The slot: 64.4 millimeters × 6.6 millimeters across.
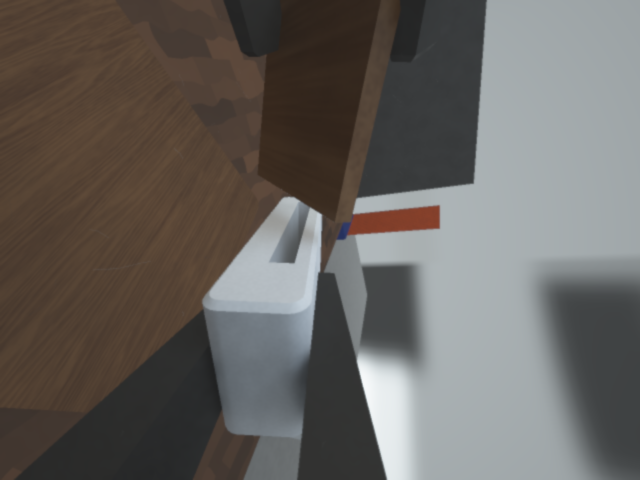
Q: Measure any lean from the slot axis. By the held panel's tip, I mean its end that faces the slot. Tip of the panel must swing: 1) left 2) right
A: 2
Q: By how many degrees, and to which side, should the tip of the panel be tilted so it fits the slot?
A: 8.2° to the right
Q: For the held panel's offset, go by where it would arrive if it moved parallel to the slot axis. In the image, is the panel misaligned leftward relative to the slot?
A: Yes
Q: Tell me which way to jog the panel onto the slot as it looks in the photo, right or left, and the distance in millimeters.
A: Right, 1.4 millimeters
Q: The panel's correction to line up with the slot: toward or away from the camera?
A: Toward
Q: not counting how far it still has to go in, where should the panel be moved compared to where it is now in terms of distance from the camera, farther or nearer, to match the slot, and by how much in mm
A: nearer, 6.9 mm
